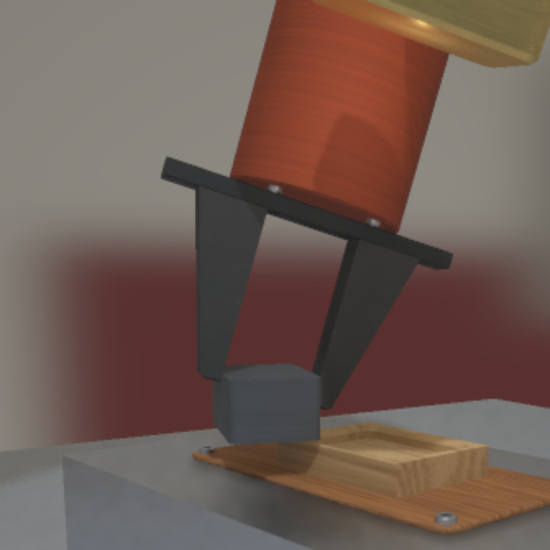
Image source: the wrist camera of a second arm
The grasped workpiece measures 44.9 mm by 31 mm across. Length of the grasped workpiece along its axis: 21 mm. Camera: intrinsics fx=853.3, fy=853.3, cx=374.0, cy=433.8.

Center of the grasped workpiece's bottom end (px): (264, 430)
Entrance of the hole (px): (381, 440)
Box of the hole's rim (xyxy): [297, 425, 468, 459]
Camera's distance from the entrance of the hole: 30.2 cm
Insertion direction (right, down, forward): [-0.02, 0.98, 0.19]
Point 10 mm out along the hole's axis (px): (381, 412)
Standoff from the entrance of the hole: 2.5 mm
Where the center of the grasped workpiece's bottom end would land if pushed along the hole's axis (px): (264, 437)
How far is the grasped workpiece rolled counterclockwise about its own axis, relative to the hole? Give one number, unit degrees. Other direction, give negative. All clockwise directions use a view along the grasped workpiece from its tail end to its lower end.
-25.9
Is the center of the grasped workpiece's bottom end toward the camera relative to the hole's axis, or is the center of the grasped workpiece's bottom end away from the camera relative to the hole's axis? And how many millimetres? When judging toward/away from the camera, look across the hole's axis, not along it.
Unclear from this view: somewhere between 3.0 mm toward and 9.0 mm away. I'd look again from closer, or from another side.
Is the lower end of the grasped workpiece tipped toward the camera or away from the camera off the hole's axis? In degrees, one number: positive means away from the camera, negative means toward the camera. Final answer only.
0.0
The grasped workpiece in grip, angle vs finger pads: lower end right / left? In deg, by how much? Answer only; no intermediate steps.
Right, 16.1°
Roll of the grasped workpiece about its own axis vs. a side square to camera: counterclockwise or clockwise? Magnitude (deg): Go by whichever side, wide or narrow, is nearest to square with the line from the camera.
Counterclockwise, 10.5°
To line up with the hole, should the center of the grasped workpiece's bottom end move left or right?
Right
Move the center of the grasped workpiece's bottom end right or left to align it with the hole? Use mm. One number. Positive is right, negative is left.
41.5
